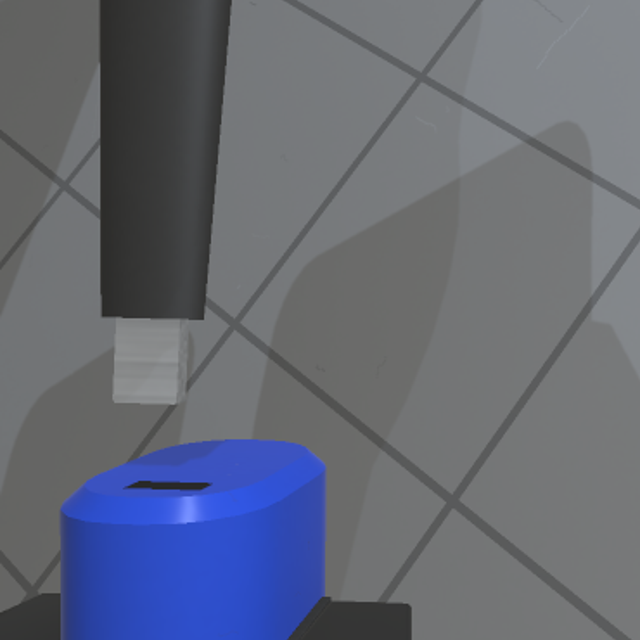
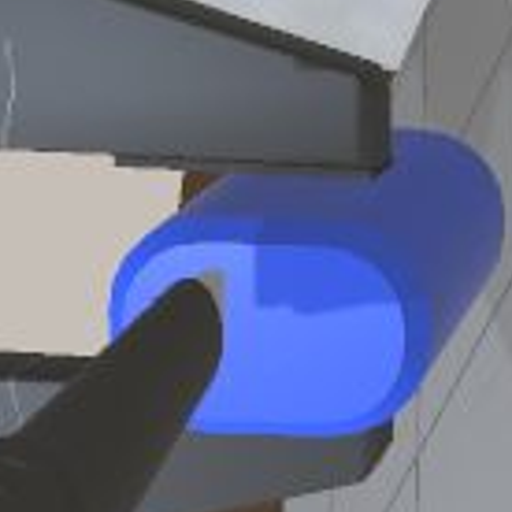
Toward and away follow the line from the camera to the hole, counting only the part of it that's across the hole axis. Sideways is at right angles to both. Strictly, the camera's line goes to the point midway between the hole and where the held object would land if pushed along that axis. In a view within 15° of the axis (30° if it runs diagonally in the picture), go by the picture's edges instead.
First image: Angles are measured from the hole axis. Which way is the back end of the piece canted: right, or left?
It's canted right.
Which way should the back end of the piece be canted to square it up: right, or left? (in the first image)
It should be canted left.
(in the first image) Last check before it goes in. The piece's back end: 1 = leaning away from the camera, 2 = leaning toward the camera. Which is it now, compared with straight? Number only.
1
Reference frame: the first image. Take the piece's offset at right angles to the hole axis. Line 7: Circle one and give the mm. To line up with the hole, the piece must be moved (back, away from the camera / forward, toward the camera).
Forward, toward the camera, 6.3 mm
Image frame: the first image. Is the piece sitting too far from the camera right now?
Yes
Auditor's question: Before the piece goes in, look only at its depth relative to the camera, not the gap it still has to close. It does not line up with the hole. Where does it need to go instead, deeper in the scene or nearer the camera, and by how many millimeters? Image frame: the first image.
Nearer the camera, 6.3 mm
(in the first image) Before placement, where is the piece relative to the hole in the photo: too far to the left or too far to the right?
It's too far to the left.
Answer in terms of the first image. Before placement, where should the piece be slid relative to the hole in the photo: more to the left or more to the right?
It should be slid more to the right.
